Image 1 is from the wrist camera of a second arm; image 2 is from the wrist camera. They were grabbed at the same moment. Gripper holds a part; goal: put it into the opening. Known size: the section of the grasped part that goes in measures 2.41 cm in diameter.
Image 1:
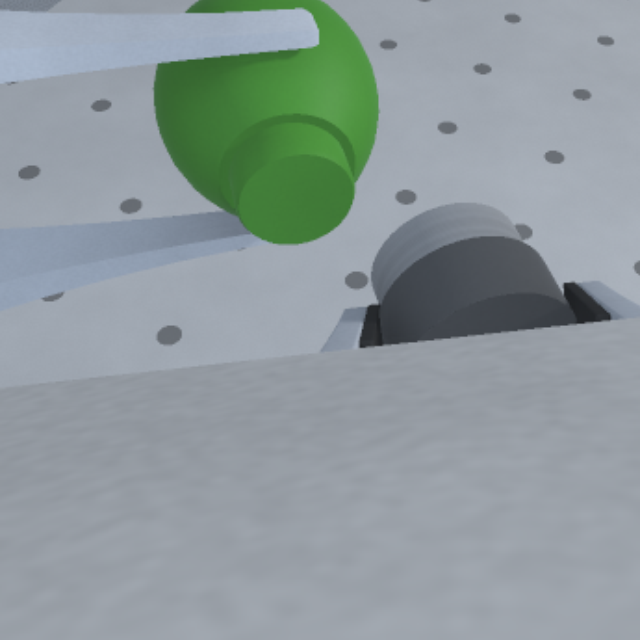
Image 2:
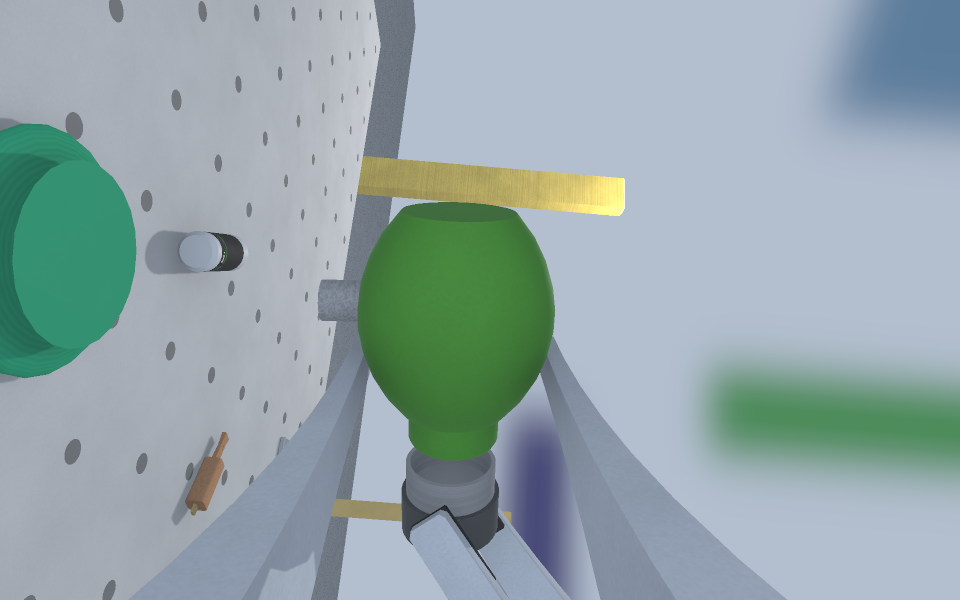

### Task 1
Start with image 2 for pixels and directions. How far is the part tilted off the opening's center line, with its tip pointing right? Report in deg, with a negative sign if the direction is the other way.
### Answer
-1

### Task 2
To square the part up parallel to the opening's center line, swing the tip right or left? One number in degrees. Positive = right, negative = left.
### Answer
+1

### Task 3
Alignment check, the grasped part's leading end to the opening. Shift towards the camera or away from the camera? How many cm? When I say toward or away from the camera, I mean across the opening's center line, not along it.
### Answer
2.4 cm away

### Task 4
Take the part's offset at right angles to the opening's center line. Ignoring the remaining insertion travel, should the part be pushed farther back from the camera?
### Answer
Yes.

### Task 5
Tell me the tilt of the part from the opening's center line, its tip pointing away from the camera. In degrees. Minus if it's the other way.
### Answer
0
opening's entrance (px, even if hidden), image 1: [445, 262]
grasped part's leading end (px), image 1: [297, 201]
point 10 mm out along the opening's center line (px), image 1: [429, 227]
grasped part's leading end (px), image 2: [453, 436]
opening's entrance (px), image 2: [451, 459]
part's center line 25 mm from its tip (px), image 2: [455, 351]
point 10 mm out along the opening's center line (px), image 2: [451, 432]
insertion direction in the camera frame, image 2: [-0.03, 0.95, 0.31]
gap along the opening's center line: 2.3 cm
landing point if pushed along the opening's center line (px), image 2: [451, 507]
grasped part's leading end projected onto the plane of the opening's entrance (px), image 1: [321, 281]

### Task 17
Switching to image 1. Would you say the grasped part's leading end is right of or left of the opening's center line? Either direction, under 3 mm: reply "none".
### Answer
left
